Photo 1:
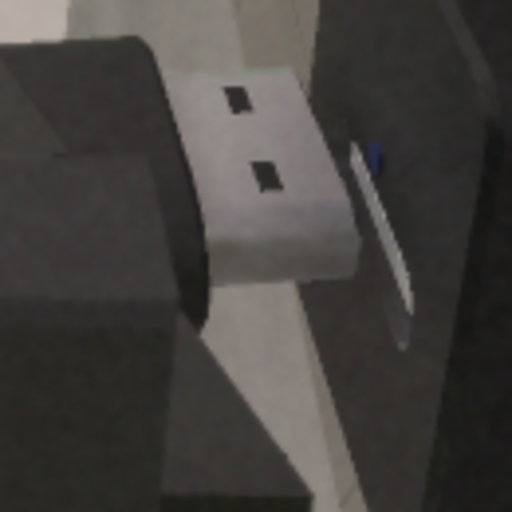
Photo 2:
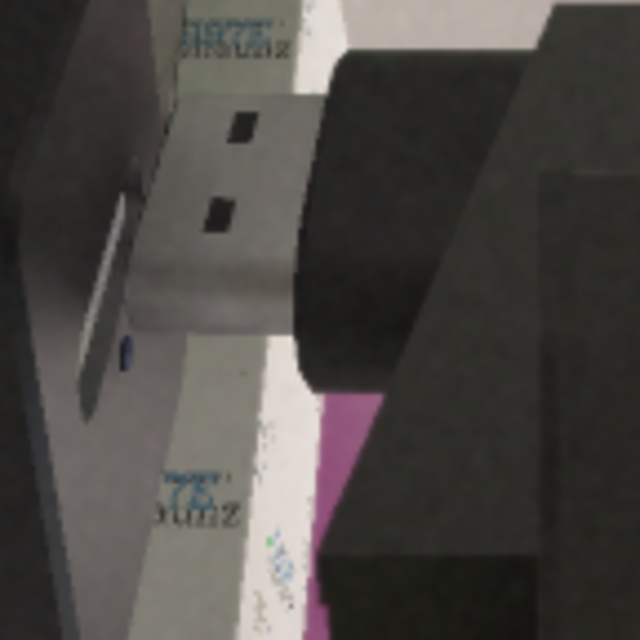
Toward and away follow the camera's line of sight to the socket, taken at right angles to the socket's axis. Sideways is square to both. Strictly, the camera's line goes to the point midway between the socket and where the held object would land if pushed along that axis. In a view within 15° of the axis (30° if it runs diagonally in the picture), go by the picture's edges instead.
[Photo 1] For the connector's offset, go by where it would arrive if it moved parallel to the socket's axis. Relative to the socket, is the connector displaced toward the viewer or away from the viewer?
Away from the viewer

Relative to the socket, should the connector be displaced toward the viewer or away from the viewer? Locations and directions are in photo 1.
Toward the viewer

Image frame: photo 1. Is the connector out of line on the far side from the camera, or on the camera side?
On the far side from the camera, 4 mm.

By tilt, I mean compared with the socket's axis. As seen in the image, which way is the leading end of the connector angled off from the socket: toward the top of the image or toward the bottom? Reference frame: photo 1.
top

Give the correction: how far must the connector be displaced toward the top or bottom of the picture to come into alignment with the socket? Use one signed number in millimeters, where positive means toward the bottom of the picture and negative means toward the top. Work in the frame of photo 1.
+4 mm
